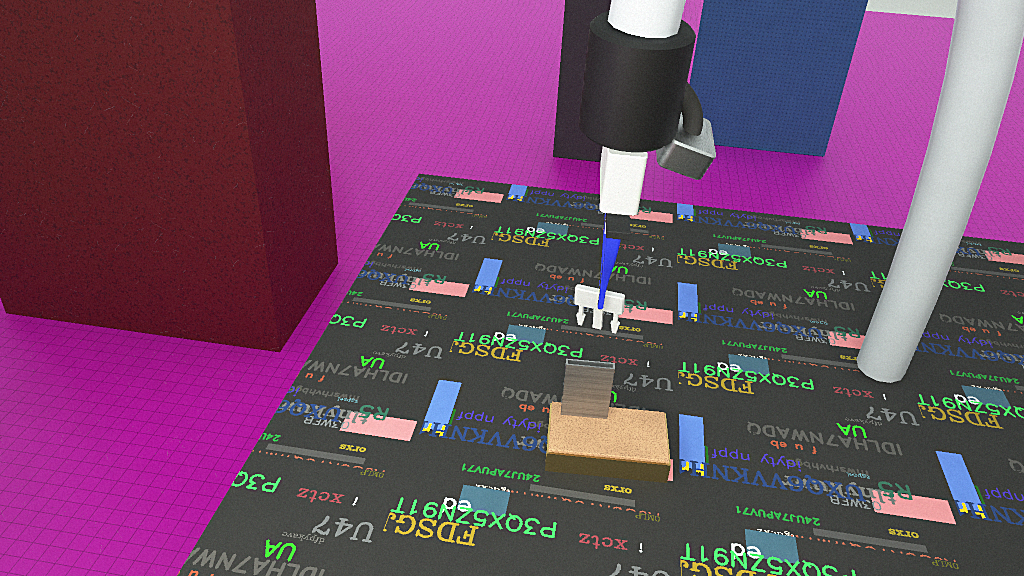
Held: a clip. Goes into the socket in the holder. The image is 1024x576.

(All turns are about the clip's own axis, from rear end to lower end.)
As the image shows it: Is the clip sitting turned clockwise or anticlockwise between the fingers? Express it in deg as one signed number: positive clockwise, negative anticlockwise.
16
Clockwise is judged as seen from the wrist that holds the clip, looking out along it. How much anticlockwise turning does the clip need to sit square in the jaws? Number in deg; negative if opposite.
16
